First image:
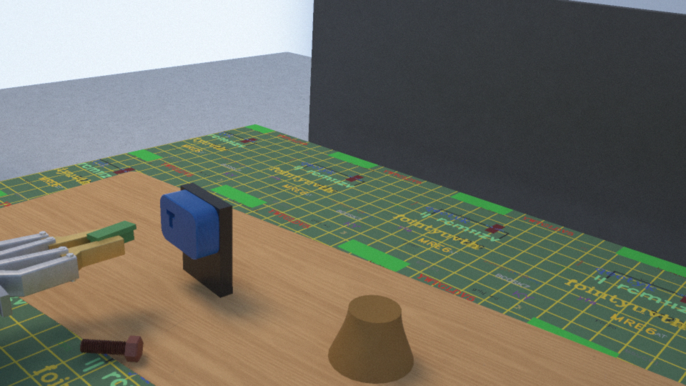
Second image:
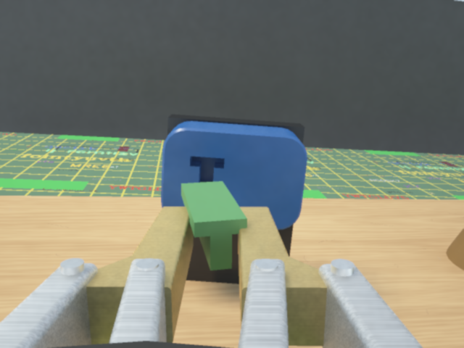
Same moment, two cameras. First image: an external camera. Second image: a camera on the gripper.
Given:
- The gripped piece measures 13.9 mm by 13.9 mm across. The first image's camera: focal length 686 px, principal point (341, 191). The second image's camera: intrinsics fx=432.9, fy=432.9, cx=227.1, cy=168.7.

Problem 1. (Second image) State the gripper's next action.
Swing the gripped piece's rear end 12 degrees to the left, pivoting on its tip. Roll it 4 degrees clockwise, as seen from its rear end. Move the gripped piece 1 mm to the left and 1 mm toward the viewer. Then guide it straight in.
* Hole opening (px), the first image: (170, 219)
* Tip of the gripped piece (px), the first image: (131, 230)
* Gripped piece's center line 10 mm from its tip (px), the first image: (120, 234)
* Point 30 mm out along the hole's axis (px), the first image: (136, 228)
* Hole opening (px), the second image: (206, 173)
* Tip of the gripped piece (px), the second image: (202, 202)
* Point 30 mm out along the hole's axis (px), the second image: (201, 196)
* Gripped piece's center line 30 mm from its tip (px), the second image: (218, 238)
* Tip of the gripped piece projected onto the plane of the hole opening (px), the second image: (207, 175)
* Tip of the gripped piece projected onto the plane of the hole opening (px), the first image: (171, 220)
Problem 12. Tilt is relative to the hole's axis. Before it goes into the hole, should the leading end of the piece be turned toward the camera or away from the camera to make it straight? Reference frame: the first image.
toward
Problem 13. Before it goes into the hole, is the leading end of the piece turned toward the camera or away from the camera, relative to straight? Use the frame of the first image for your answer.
away
